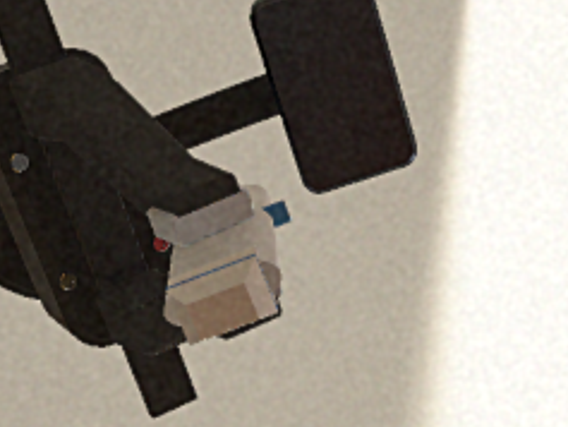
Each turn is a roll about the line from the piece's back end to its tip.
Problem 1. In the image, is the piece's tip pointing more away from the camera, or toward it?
Toward
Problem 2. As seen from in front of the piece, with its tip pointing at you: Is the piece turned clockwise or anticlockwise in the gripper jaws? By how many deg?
3° anticlockwise
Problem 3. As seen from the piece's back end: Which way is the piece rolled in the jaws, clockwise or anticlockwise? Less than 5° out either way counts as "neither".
neither
